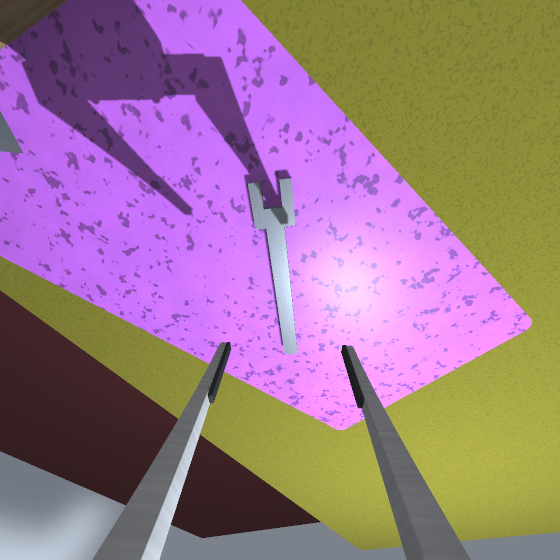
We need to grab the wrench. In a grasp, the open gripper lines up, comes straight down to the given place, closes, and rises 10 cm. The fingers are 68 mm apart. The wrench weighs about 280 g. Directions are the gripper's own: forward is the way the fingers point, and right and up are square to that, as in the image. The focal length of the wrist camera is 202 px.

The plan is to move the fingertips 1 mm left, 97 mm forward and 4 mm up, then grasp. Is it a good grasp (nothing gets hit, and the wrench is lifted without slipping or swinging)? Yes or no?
Yes

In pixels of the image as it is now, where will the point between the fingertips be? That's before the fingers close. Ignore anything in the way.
(285, 273)

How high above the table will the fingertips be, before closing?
4 mm

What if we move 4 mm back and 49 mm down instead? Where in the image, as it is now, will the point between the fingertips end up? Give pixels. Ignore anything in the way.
(284, 402)

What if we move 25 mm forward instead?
(286, 320)
